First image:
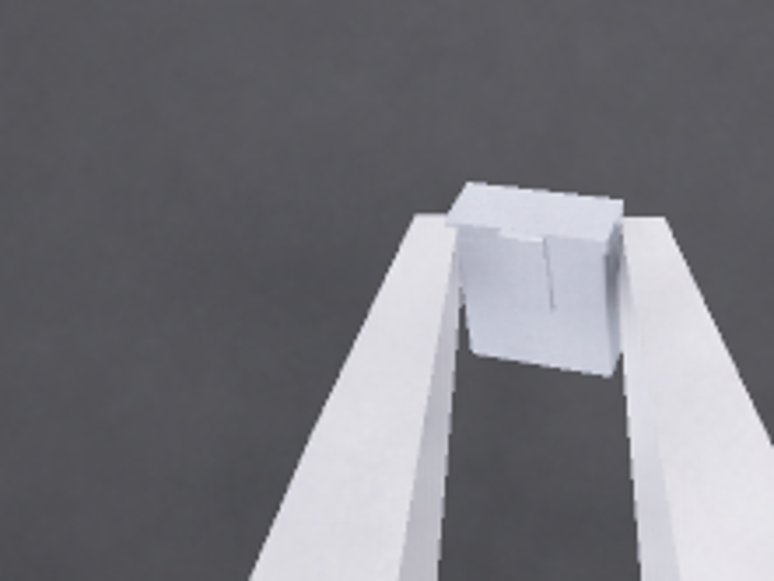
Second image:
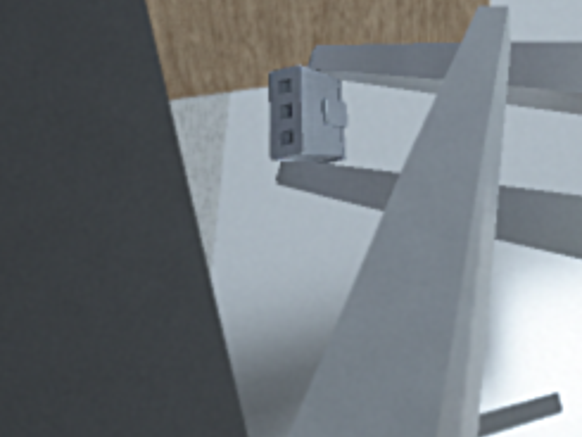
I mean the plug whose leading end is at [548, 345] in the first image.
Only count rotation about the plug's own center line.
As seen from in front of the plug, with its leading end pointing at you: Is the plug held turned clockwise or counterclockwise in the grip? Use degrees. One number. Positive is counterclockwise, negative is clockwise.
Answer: 18
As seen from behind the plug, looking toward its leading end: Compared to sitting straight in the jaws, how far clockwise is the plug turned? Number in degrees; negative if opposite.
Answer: 18
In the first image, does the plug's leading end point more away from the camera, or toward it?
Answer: away
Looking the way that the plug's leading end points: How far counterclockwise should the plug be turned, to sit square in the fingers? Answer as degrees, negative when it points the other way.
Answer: 18
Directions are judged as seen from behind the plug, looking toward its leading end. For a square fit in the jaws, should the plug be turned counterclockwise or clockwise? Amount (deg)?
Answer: counterclockwise, 18°
